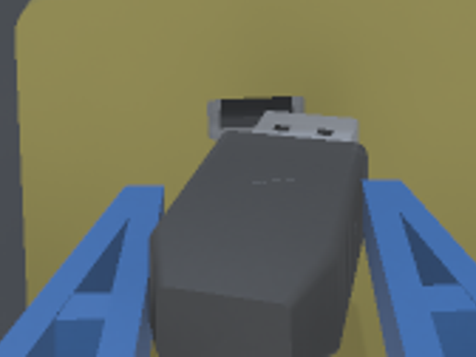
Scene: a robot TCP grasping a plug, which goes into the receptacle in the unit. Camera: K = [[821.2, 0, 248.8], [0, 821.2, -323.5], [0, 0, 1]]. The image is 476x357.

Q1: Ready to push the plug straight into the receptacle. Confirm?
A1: Not yet. Tilt the plug's tail end 13° right and 10° to the far side, pivoting on its tip. Move the plug 7 mm left and 2 mm to the near side. Then slide it straight in.
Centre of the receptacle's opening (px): (256, 117)
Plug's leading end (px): (311, 132)
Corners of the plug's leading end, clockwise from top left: (265, 109), (358, 118), (359, 156), (265, 147)
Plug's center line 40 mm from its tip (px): (227, 320)
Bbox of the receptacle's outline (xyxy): [206, 95, 306, 140]
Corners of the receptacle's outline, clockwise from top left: (206, 100), (304, 95), (306, 135), (208, 140)
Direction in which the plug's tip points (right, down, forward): [0.24, 0.16, 0.96]
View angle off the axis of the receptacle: 28°
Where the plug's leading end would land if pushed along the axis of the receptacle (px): (310, 124)
